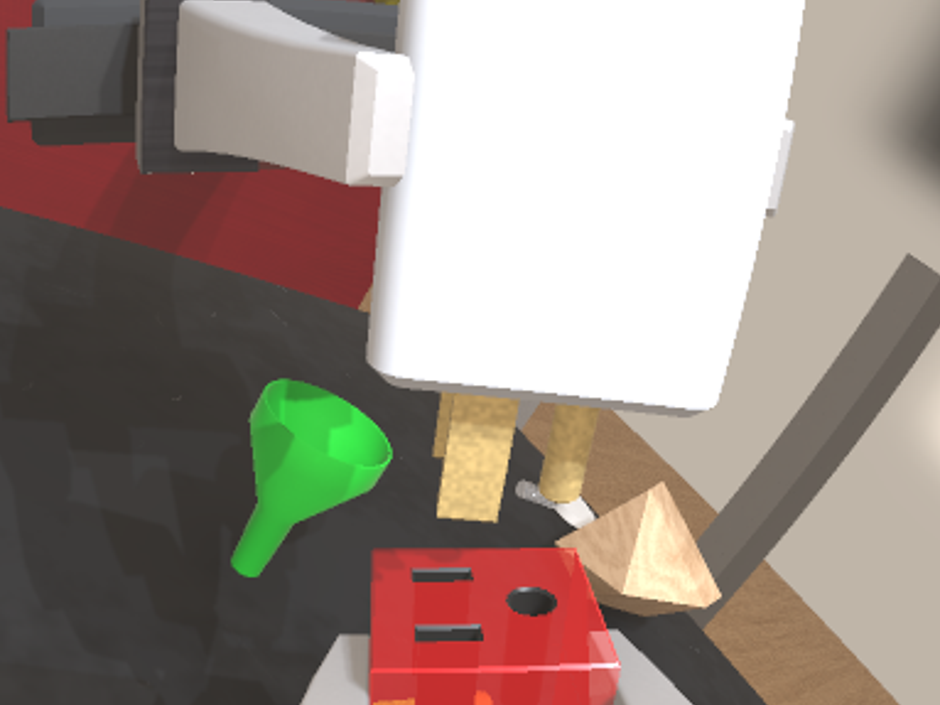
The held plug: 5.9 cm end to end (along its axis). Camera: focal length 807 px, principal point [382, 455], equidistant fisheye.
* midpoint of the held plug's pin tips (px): [507, 490]
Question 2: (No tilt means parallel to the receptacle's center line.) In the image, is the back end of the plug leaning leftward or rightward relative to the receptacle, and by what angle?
Rightward, 6°
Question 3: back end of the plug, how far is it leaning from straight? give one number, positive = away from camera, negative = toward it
-4°
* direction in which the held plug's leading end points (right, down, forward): [-0.09, 0.87, 0.49]
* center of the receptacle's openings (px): [485, 601]
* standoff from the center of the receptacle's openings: 17 mm
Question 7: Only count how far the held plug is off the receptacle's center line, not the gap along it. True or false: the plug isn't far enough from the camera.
True
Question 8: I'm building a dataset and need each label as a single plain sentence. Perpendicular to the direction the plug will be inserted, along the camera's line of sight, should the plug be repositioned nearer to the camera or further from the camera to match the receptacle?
It should be repositioned further from the camera.
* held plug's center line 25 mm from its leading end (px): [546, 276]
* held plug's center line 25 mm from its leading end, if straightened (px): [521, 269]
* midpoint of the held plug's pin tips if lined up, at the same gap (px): [494, 479]
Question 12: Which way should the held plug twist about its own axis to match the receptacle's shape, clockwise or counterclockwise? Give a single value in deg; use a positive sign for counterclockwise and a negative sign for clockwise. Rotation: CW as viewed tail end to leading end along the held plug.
1
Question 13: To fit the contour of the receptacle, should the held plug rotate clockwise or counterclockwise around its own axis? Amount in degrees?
1° counterclockwise
